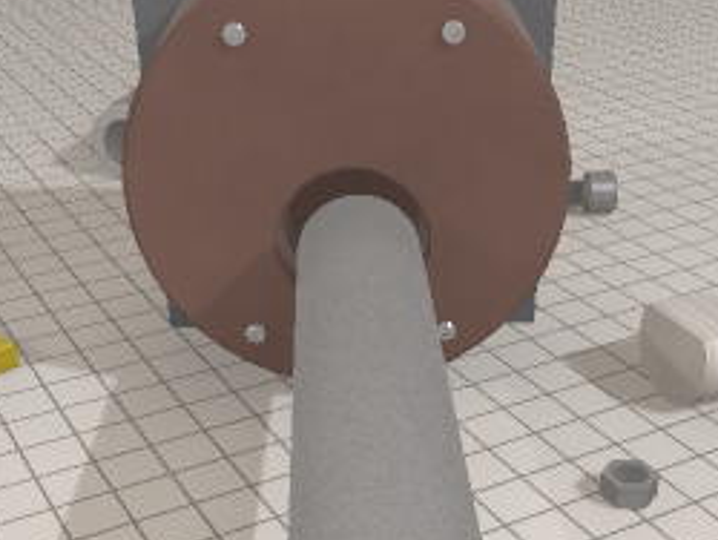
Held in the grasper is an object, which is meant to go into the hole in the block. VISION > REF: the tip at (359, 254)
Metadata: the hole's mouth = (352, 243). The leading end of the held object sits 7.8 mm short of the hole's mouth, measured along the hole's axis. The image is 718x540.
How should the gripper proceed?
Swing the object's back end 2° farther from the camera, pivoting on its tip. Then guide it straight in.
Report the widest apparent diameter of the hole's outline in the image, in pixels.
147
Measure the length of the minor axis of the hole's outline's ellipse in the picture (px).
137
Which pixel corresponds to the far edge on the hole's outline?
(353, 310)
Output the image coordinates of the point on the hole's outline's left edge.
(279, 243)
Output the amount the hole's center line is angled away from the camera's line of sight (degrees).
23
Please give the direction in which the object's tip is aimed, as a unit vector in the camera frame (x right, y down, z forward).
[-0.06, -0.51, 0.86]
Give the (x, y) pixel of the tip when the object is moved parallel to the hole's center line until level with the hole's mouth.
(359, 238)
